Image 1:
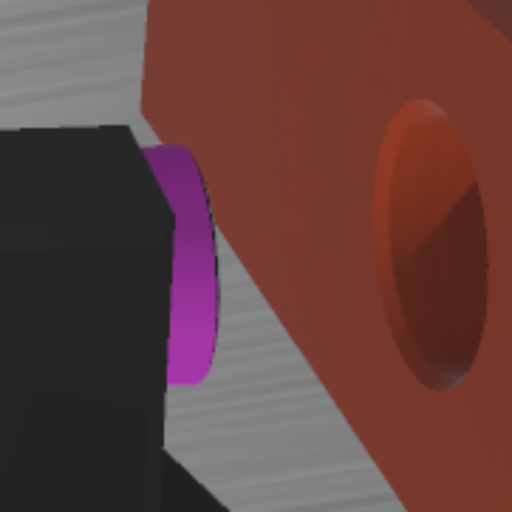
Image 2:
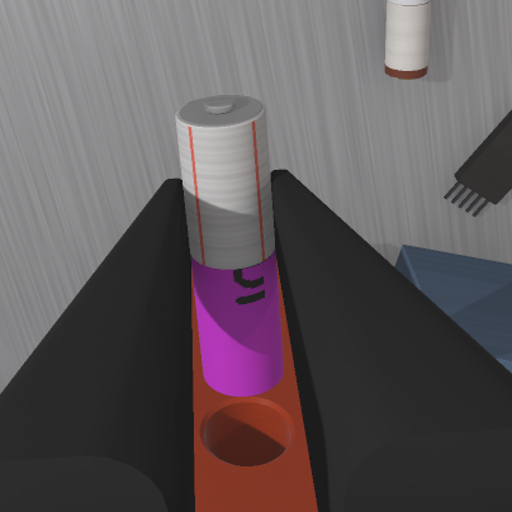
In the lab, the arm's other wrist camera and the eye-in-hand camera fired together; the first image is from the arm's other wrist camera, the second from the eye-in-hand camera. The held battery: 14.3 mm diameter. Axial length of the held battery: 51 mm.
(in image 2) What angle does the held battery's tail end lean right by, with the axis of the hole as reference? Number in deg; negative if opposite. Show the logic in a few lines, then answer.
Tip at (243, 371)
50 mm back along its center line: (220, 109)
If it were straight, that would be at (229, 114)
The difference has a component of 9.0 px left
At about 6.43 px/mm, that's 9.0 / 6.43 = 1.4 mm
Its tail end leans asin(1.4 / 50) = 2° that way, so its tip points right
=> -2

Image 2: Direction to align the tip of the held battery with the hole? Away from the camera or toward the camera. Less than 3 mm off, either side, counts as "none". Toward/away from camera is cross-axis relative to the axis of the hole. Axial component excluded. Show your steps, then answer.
Image 2: tip at (243, 371), hole at (246, 429)
Image 1: tip at (192, 263), hole at (426, 244)
Let g be the gap along the axis, d the offset away from image 2's camera, and s the offset to the right in image 2
s ≈ 0.0 mm
In image 2 it looks 9.7 mm out along the axis: 0.72 g + 0.69 d = 9.7
In image 1 it looks 13.3 mm out along the axis: 0.93 g + 0.32 d - 0.18 s = 13.3
Solving: g = 14.8 mm, d = -1.3 mm
=> none

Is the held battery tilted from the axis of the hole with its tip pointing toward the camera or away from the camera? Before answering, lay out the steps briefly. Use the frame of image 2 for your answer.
If it were straight, the held battery would be seen about 49° from end-on
It's seen about 52° from end-on
Its tail end leans 52 - 49 = 3° away from the camera, so its tip points toward the camera
=> toward

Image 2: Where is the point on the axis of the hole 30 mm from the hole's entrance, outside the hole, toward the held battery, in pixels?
(239, 295)

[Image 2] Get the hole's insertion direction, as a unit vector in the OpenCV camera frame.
[0.08, 0.91, 0.40]

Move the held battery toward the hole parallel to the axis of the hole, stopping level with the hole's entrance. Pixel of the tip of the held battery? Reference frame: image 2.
(247, 435)

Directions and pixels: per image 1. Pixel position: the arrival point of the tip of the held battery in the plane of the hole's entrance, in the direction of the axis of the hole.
(435, 255)
